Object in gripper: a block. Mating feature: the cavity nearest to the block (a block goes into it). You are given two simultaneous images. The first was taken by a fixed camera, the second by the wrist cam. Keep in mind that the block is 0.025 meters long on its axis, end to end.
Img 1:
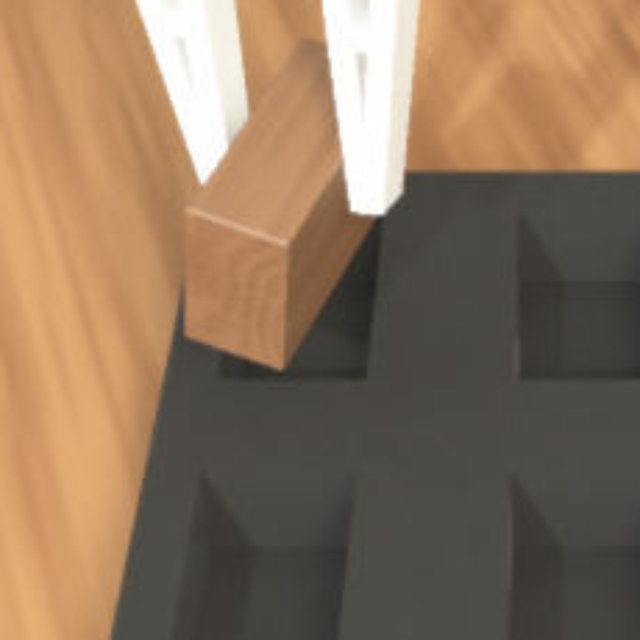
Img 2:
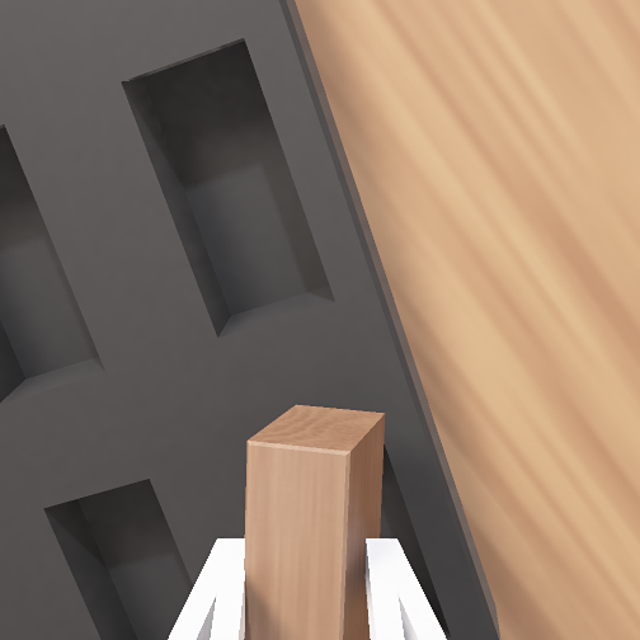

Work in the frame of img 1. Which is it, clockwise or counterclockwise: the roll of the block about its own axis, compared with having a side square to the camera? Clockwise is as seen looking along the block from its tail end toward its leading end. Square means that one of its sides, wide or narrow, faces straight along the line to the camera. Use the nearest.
Clockwise
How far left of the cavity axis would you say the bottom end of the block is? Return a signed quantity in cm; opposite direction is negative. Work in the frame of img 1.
0.2
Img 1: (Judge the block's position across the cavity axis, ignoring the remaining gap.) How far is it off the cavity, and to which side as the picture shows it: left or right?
2 mm to the left
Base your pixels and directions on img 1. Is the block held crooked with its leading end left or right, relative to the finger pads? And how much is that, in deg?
Left, 16°
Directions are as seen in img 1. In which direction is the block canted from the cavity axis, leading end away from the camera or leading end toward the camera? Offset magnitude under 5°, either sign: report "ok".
Away
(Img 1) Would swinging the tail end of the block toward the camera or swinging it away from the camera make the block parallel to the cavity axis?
Away
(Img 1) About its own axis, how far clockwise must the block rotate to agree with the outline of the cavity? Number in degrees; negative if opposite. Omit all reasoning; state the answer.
-19
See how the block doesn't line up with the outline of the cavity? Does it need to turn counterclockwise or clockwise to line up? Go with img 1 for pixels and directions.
counterclockwise
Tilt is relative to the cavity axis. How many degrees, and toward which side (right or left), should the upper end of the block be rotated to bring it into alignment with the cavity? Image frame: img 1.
5° to the left
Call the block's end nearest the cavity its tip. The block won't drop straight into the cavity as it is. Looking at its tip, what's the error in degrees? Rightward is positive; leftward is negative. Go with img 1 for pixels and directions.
-5°
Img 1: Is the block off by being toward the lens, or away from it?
Toward the lens, 10 mm.
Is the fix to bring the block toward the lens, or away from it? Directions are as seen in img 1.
Away from the lens, 10 mm.
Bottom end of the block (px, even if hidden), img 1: [290, 265]
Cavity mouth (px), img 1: [304, 290]
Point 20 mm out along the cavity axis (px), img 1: [295, 173]
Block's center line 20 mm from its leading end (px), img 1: [295, 161]
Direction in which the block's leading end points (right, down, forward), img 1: [-0.12, 0.63, 0.77]
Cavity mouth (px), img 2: [356, 543]
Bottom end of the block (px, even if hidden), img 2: [336, 523]
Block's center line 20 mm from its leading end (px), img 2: [302, 568]
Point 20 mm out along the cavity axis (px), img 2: [350, 608]
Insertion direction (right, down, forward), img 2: [0.10, -0.27, 0.96]
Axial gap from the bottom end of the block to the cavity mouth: 1.1 cm
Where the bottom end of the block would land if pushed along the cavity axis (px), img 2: [340, 491]
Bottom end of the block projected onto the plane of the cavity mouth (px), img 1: [295, 330]
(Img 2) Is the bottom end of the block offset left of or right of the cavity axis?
Left
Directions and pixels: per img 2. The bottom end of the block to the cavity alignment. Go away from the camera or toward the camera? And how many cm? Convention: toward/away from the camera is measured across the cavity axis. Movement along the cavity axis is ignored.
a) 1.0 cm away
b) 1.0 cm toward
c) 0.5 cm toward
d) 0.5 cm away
a
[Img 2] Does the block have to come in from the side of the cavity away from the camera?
No
